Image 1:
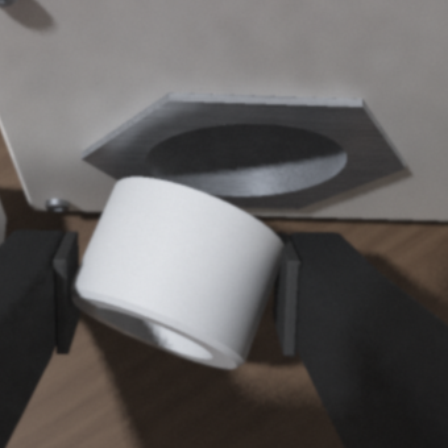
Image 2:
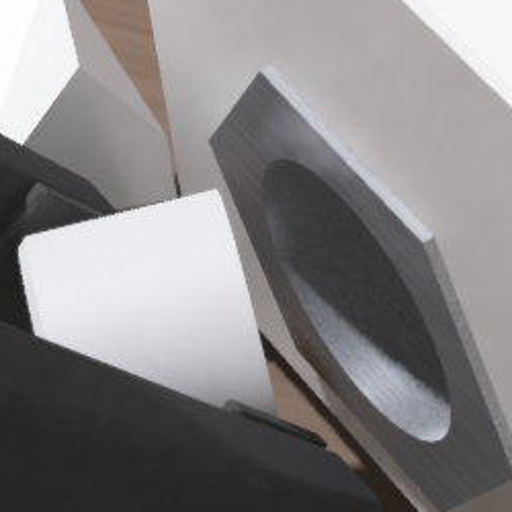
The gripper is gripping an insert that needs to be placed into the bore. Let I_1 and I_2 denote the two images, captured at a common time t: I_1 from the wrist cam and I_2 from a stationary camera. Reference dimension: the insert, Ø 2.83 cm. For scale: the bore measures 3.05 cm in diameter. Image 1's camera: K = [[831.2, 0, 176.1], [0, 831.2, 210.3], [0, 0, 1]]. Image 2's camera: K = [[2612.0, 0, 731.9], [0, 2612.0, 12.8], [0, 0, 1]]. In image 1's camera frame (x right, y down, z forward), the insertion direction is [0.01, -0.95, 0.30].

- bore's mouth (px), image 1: (245, 164)
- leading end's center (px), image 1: (198, 221)
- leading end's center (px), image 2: (251, 333)
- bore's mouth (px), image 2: (354, 301)
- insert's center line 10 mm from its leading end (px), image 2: (147, 361)
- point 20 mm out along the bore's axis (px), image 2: (170, 413)
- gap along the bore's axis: 7.6 mm
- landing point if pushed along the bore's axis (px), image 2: (318, 293)
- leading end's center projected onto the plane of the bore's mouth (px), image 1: (199, 175)
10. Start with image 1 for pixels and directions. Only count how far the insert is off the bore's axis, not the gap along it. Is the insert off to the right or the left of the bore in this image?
The left
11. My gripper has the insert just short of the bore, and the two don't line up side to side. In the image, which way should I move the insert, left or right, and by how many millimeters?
Right, 7.1 mm
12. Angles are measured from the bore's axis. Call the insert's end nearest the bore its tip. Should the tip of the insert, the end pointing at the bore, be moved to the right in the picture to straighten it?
No
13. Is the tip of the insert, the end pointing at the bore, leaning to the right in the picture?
Yes
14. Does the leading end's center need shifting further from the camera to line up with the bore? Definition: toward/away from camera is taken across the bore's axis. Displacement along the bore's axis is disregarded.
no
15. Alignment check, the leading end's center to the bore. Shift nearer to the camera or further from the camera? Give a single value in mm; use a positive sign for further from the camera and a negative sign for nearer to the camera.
-5.0
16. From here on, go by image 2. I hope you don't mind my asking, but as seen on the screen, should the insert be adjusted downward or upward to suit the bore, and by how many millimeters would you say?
Downward, 2.4 mm
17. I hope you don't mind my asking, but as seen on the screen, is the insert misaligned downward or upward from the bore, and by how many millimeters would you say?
Upward, 2.4 mm
